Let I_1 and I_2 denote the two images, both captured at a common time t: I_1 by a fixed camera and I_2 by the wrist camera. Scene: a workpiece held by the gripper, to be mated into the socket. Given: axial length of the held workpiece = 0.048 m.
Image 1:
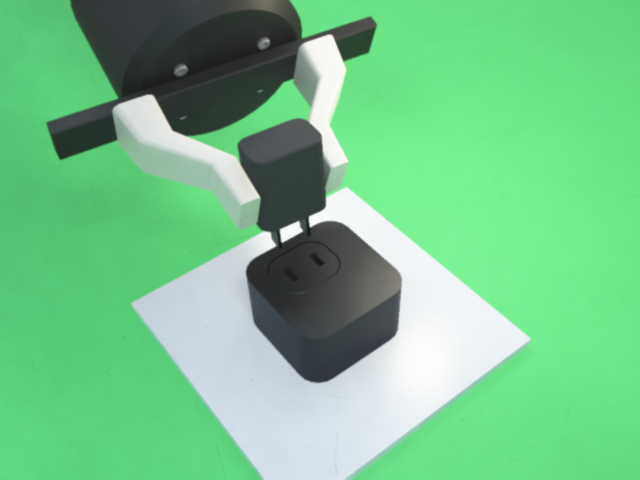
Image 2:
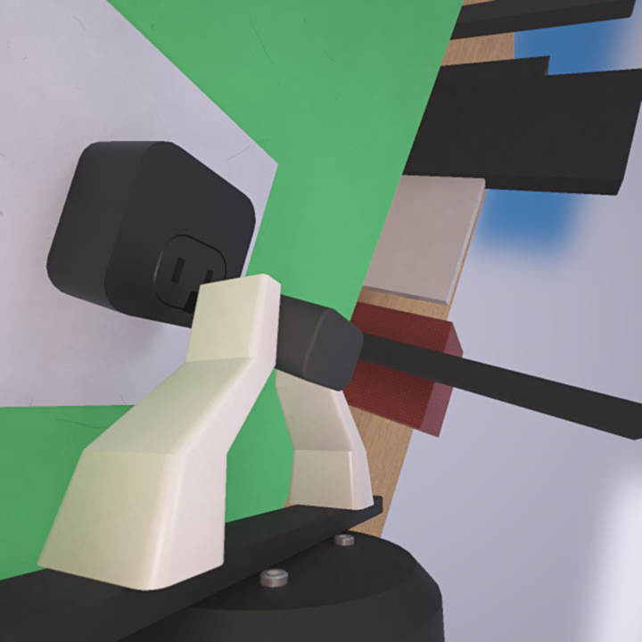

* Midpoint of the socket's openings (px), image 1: (303, 266)
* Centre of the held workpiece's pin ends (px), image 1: (291, 238)
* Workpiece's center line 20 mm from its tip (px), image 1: (286, 199)
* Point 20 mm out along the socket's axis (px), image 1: (301, 231)
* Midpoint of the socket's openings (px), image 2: (193, 276)
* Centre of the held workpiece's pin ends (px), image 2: (202, 308)
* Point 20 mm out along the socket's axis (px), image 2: (241, 287)
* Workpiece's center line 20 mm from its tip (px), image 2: (252, 324)
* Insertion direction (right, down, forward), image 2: [-0.85, -0.22, 0.48]
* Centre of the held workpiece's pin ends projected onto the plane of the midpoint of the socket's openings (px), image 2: (183, 302)
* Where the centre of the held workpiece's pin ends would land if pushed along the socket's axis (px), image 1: (292, 252)
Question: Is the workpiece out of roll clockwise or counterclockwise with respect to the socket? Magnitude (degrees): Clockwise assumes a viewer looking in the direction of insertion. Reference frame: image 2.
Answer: 7 deg clockwise
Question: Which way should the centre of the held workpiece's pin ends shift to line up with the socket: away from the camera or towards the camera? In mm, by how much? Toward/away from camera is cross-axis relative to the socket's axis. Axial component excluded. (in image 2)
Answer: 1.3 mm away
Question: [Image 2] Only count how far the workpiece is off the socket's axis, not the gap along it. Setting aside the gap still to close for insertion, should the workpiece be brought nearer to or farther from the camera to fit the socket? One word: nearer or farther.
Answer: farther
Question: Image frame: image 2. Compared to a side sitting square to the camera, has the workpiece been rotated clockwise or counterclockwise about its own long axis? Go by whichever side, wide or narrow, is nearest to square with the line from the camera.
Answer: Clockwise
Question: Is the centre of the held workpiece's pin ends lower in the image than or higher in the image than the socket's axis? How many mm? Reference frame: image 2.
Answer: 8.9 mm lower
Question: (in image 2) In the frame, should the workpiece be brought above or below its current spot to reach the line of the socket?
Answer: Above
